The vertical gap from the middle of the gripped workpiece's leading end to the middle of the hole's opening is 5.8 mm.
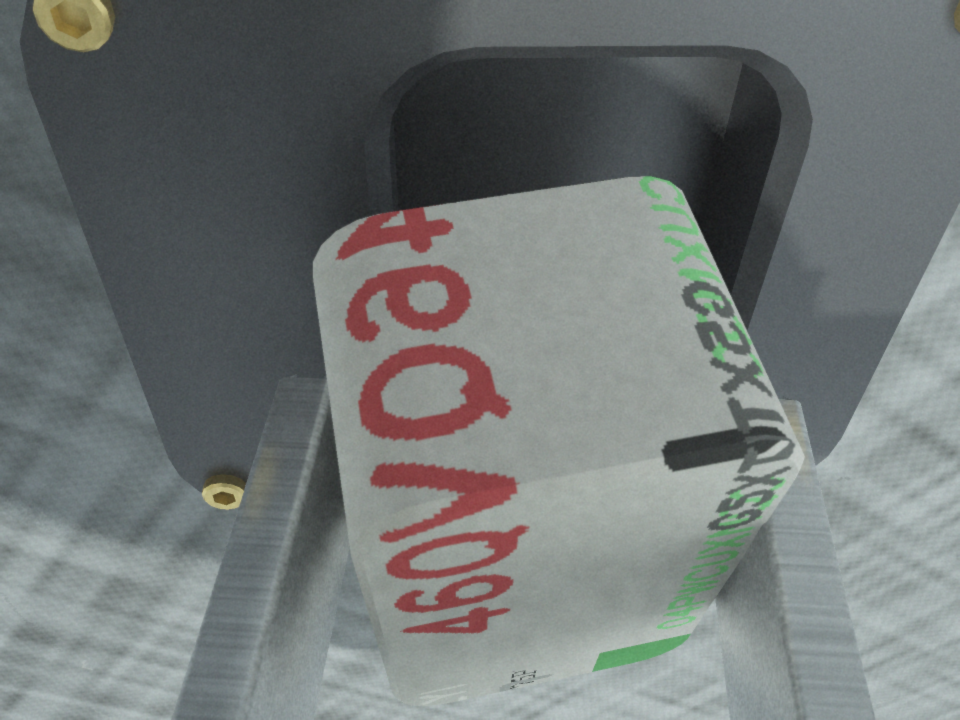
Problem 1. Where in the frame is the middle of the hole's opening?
x=569, y=306

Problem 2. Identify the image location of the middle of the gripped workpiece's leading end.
x=497, y=364

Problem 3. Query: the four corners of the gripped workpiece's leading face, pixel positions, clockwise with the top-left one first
x=311, y=223, x=688, y=167, x=611, y=450, x=370, y=494

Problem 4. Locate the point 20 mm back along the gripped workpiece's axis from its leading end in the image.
x=548, y=556

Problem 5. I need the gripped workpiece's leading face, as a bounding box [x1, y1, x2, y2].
[311, 167, 688, 494]

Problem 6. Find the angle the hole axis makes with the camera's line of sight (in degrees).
44 degrees

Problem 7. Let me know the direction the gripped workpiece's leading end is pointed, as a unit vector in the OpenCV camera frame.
[-0.21, -0.81, 0.54]

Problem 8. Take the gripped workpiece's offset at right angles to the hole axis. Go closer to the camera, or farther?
Closer.

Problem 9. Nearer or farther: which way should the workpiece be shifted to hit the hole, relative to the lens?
Nearer

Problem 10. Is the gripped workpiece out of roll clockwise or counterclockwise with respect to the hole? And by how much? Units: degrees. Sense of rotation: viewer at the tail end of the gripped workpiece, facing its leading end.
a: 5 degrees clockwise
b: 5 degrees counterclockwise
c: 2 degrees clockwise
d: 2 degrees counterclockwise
d

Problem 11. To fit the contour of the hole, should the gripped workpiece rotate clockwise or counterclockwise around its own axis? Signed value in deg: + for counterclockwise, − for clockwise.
-2

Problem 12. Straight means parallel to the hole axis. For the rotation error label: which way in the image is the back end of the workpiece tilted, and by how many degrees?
Right, 7°

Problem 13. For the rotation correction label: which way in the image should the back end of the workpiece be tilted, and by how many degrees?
Left, 7°

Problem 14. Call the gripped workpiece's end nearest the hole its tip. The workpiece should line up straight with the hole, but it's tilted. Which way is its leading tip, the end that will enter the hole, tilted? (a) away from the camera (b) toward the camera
b

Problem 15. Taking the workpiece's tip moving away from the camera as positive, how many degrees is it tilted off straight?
-11°
